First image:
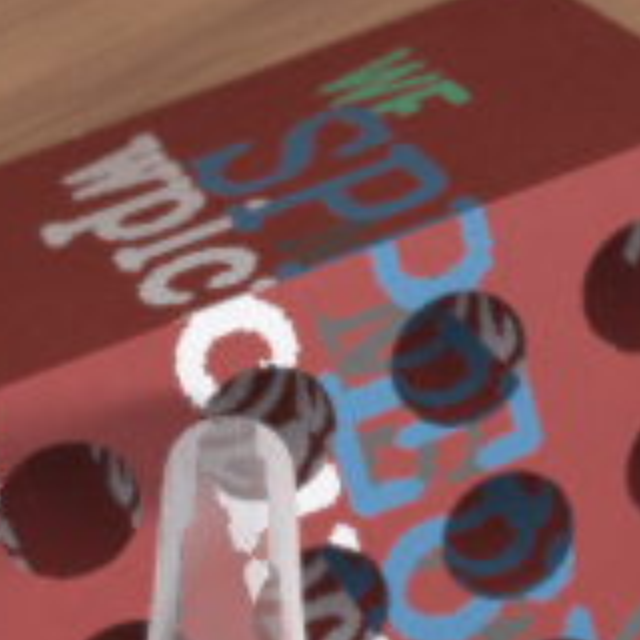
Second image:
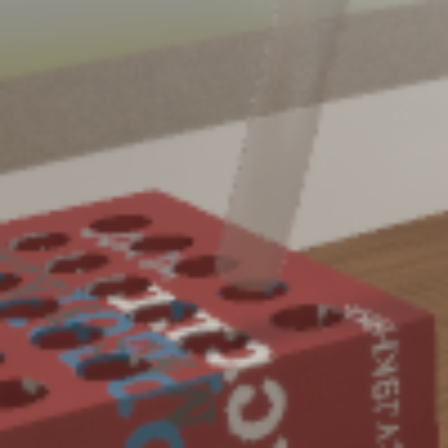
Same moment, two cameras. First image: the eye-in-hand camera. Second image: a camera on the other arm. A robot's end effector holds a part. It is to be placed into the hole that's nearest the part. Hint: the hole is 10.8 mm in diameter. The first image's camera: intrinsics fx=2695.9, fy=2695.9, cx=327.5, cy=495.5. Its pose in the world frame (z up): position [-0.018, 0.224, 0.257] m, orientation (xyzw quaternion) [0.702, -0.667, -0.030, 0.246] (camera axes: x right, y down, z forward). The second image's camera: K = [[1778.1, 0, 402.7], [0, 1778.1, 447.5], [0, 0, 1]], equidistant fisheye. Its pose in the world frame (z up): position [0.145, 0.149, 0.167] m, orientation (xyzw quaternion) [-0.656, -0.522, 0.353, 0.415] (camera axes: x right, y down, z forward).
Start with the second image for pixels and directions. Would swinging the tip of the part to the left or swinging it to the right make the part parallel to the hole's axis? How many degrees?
right, 16°

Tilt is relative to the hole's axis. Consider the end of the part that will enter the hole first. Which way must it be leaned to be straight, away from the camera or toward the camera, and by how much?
Toward the camera, 3°
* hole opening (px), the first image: (266, 434)
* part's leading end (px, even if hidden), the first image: (229, 474)
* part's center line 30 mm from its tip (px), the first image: (227, 624)
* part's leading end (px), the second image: (245, 278)
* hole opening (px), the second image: (212, 341)
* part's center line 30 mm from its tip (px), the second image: (295, 72)
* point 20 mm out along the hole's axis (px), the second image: (202, 203)
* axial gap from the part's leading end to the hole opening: 8.8 mm
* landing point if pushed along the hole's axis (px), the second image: (249, 338)
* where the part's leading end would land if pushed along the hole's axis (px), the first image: (198, 428)

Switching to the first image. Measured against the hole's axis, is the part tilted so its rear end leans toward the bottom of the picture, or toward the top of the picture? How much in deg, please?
up, 6°
